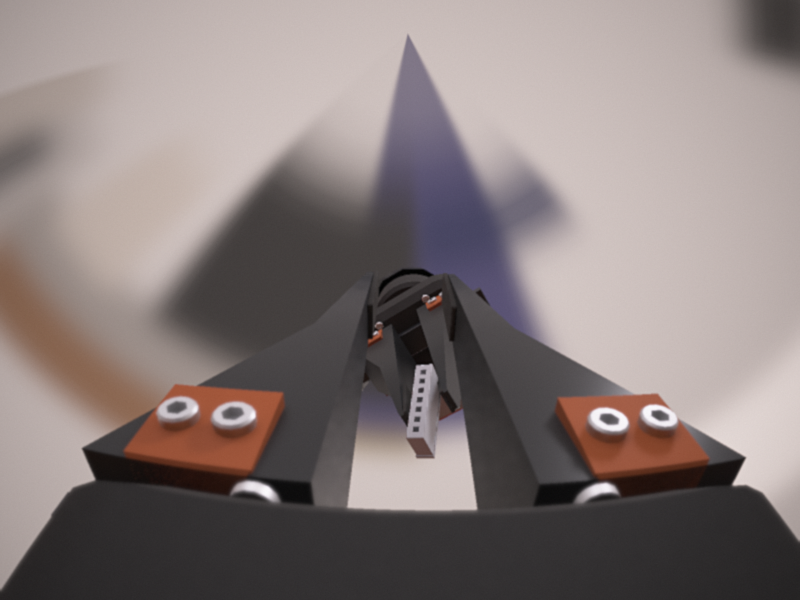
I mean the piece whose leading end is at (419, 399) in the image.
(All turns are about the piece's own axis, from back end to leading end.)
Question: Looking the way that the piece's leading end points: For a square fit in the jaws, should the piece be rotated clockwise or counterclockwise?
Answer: Clockwise
